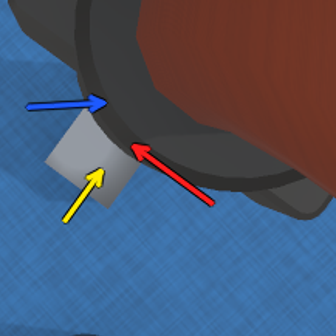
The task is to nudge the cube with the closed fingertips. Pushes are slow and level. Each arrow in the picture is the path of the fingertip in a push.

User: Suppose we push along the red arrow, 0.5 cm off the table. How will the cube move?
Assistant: It slides, and turns counterclockwise by about 15° (seen from above).
